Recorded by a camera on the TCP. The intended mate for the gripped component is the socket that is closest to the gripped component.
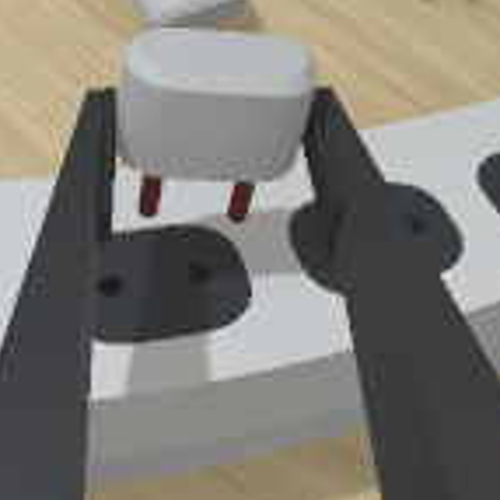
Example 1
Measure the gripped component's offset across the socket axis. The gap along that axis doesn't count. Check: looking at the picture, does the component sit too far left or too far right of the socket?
Too far right

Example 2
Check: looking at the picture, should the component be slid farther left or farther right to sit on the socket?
Farther left

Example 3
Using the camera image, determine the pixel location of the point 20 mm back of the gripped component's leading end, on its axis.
[205, 148]

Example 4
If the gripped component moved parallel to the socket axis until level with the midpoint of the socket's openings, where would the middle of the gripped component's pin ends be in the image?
[190, 247]

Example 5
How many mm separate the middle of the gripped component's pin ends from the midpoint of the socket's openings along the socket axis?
11.1 mm

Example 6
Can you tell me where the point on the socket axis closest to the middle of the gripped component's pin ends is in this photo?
[155, 248]

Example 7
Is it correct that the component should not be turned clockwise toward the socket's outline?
Yes

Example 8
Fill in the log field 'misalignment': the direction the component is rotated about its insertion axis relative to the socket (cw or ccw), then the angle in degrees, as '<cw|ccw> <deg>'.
cw 12

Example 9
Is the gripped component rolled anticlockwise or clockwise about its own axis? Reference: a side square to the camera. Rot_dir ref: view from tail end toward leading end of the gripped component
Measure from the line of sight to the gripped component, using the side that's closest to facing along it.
Anticlockwise

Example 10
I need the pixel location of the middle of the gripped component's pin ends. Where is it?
[192, 215]

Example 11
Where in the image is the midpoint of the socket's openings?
[155, 280]

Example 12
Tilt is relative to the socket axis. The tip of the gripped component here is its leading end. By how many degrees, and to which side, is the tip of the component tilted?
6° to the left

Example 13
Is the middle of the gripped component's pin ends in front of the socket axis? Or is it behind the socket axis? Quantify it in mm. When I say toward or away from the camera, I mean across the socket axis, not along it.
9.8 mm behind
